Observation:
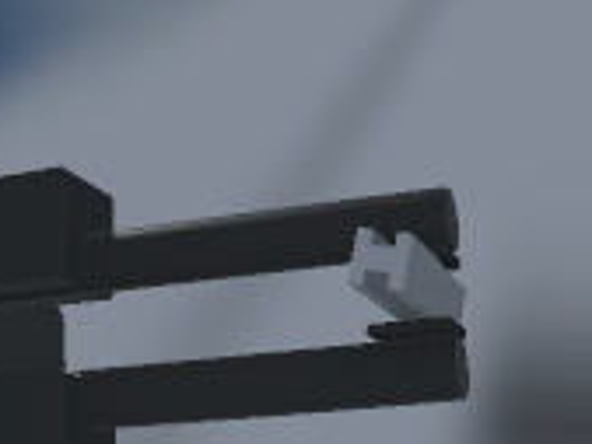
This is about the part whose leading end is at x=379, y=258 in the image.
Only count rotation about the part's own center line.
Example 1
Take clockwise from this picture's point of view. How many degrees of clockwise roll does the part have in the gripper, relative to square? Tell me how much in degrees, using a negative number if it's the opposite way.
14
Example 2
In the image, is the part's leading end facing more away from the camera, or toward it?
Toward
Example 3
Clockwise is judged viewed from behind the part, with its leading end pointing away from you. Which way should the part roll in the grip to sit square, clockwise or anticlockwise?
Clockwise
